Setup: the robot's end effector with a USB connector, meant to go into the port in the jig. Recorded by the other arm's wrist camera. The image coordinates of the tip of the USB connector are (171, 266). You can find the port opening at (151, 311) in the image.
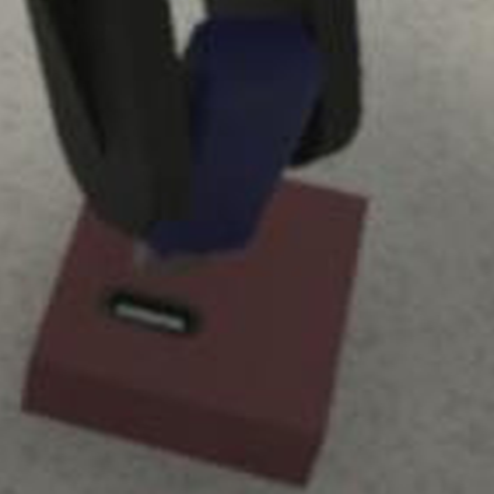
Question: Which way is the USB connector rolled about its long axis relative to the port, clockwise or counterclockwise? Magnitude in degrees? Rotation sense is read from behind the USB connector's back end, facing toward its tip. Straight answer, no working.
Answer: counterclockwise, 27°

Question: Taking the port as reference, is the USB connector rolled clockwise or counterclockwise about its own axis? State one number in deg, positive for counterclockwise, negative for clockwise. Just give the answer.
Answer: +27

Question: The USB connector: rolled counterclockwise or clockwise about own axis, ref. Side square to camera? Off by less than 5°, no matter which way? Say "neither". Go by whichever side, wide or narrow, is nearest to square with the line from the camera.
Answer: counterclockwise

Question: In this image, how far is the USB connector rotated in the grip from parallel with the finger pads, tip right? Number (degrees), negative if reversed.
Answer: -8

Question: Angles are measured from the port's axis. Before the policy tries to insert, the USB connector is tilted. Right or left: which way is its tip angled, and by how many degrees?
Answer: Left, 5 degrees

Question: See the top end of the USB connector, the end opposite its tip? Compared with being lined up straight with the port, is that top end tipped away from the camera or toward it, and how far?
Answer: Toward the camera, 2 degrees.

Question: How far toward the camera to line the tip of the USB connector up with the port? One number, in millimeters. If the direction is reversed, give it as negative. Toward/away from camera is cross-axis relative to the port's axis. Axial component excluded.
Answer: +1.1

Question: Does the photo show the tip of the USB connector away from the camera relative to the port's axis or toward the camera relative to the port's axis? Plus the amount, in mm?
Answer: away, 1.1 mm

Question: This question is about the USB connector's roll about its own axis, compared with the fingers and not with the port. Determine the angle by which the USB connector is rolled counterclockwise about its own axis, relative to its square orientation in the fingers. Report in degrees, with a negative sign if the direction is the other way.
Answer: -17
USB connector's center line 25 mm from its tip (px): (243, 86)
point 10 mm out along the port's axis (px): (167, 243)
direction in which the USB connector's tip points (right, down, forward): [-0.13, 0.60, 0.79]
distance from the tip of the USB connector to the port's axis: 1.4 mm
